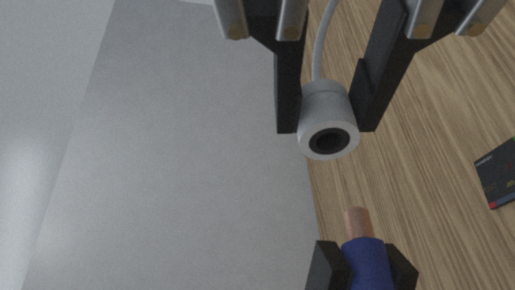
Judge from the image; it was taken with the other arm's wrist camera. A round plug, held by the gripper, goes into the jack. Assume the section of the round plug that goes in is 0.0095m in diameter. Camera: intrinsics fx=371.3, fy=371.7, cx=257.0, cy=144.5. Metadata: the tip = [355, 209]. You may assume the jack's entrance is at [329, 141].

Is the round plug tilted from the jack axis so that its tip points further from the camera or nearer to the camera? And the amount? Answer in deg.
nearer, 4.3°
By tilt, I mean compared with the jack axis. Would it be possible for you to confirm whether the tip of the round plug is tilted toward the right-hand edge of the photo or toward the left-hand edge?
It is tilted toward the right-hand edge.
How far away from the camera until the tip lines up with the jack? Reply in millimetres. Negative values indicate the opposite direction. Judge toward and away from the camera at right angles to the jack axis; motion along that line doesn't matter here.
-21
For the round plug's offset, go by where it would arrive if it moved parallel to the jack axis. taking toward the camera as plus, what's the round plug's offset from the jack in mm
-21 mm
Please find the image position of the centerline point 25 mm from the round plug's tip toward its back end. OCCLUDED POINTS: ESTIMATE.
[368, 276]
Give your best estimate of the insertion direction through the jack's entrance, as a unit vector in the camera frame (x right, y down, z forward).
[-0.05, -0.76, 0.65]
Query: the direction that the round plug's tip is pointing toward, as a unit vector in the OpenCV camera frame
[-0.02, -0.81, 0.58]
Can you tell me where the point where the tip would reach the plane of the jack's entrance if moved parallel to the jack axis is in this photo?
[345, 171]
